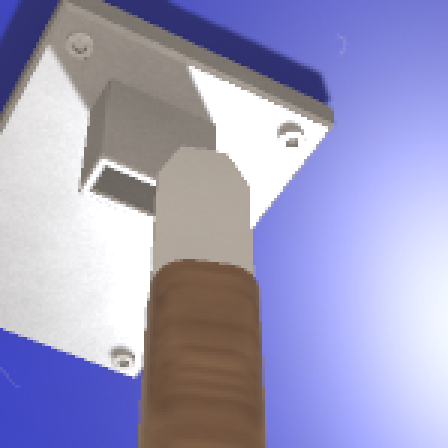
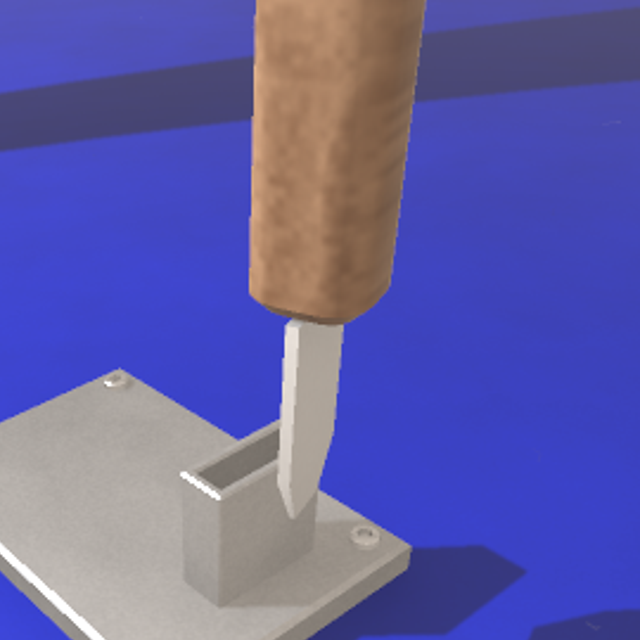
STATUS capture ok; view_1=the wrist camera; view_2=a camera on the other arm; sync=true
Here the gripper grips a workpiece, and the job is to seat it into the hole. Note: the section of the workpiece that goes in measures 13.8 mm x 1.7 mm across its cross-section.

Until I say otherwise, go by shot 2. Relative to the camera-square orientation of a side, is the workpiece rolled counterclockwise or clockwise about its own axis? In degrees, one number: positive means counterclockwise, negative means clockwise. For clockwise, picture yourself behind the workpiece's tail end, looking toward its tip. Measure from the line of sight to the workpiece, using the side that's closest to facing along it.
-22

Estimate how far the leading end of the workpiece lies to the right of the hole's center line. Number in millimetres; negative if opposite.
7.4

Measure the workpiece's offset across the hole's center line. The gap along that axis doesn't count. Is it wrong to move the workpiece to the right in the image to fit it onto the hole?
Yes

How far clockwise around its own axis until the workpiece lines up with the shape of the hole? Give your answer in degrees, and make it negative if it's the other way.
19

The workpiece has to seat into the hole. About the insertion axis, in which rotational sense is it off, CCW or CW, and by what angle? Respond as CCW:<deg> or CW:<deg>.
CCW:19

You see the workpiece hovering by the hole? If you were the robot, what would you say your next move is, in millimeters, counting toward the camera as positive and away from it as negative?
-11.1 mm

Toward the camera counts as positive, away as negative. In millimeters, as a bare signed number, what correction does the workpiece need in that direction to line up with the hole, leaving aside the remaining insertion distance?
-11.1
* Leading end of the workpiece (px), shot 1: [203, 151]
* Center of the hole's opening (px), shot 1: [147, 199]
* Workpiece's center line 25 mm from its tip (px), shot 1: [202, 262]
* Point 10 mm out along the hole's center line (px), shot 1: [145, 241]
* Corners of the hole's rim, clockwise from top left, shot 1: [106, 167], [203, 208], [187, 230], [92, 190]
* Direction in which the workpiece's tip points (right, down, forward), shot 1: [0.06, -0.66, 0.75]
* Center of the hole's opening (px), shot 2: [252, 455]
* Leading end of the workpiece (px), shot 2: [302, 503]
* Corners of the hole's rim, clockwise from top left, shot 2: [196, 471], [281, 425], [307, 439], [220, 487]
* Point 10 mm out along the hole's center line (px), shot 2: [254, 397]
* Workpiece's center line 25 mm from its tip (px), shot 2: [314, 342]
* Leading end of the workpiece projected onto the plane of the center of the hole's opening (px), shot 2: [302, 504]
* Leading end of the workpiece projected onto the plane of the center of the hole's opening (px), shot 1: [203, 150]

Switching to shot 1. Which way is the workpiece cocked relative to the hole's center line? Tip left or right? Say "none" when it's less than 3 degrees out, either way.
none
